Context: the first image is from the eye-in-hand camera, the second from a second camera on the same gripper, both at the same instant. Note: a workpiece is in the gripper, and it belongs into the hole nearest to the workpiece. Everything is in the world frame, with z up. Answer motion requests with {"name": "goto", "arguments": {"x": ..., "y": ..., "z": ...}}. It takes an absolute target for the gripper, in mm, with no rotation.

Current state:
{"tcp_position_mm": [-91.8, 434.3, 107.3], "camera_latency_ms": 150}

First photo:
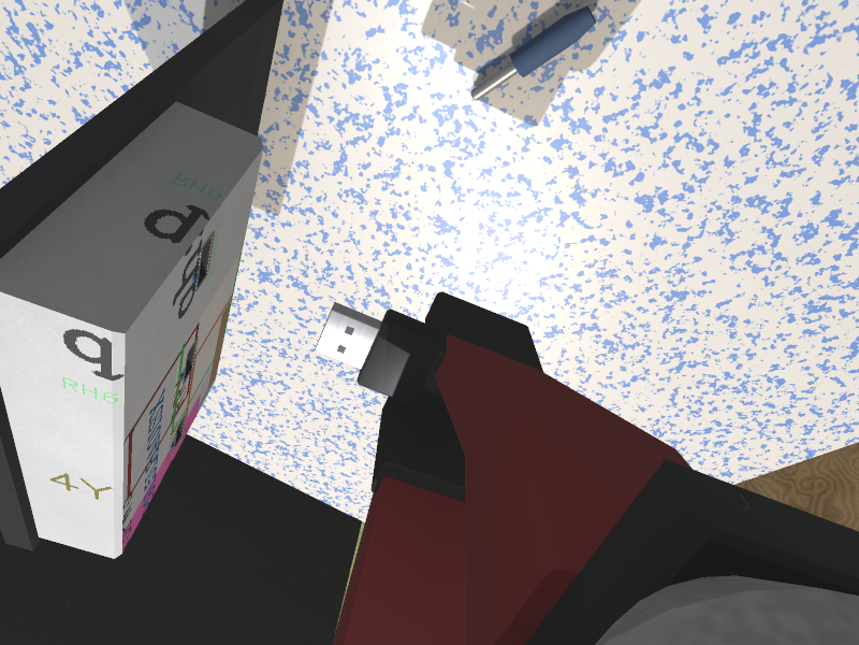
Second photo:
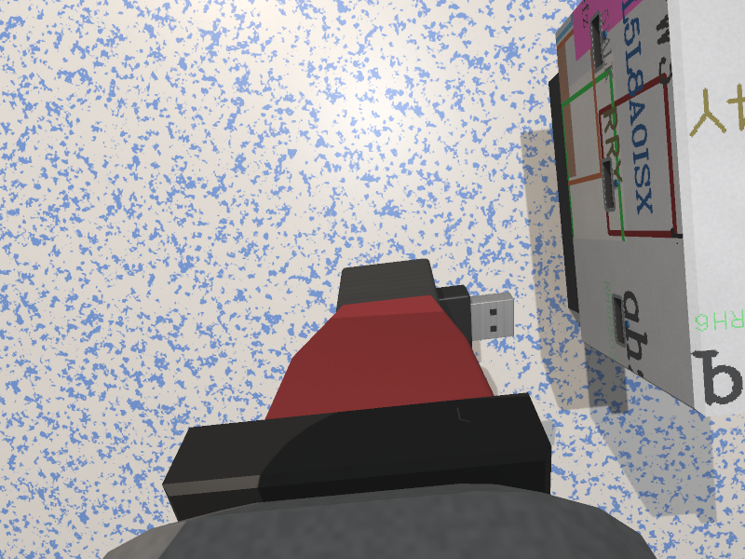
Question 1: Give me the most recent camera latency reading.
150 ms
